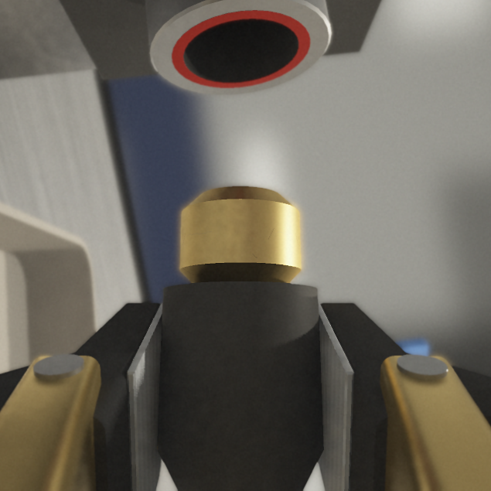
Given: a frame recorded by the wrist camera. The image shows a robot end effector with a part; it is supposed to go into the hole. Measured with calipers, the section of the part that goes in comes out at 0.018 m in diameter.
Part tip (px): x=240, y=197
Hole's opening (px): x=241, y=54
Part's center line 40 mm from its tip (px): x=240, y=485
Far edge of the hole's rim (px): x=243, y=81
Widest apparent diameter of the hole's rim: 116 px
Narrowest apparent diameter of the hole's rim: 62 px
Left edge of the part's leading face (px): x=199, y=198
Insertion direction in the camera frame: [-0.12, -0.96, 0.23]
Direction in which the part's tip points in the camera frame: [0.00, -0.97, 0.24]
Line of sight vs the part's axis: 74.4°
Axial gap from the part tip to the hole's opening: 23 mm
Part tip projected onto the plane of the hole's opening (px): x=223, y=64
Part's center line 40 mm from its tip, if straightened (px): x=276, y=482

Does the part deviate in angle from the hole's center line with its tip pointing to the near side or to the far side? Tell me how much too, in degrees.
Far side, 0.7°

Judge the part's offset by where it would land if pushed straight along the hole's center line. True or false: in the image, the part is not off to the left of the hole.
False

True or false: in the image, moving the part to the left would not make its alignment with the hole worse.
False

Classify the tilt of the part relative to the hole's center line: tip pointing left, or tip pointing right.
Right

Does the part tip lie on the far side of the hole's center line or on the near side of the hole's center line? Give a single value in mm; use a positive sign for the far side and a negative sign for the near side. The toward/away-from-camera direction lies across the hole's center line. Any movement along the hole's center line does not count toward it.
2

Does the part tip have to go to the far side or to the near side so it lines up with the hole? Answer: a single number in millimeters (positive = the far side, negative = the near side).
-2
